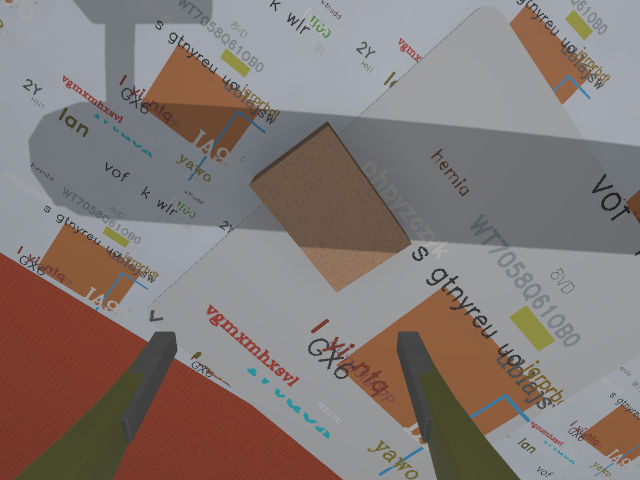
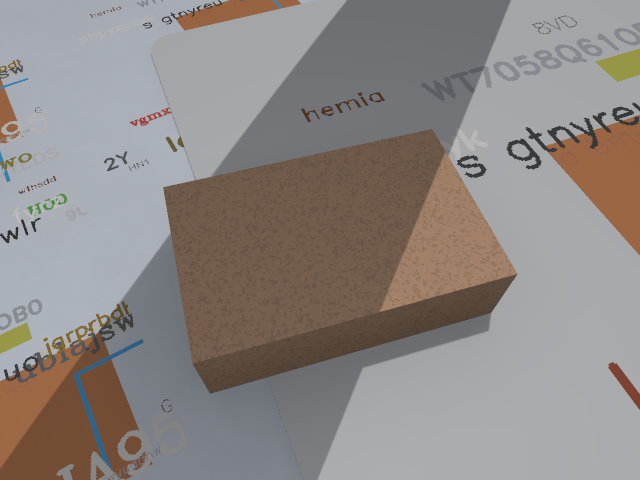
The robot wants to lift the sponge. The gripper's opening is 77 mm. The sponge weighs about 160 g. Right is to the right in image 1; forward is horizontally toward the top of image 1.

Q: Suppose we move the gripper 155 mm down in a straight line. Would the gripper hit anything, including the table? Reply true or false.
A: false
